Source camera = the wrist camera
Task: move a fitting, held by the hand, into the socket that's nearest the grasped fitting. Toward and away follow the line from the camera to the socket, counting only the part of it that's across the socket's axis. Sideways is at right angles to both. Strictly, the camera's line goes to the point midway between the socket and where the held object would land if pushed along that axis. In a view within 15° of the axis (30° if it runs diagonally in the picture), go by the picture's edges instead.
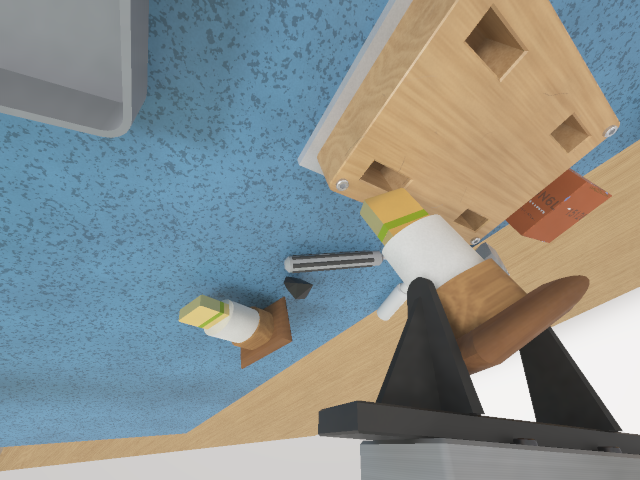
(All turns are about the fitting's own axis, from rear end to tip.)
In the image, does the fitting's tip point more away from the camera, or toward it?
away

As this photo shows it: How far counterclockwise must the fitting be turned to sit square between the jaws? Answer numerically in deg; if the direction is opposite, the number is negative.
-18
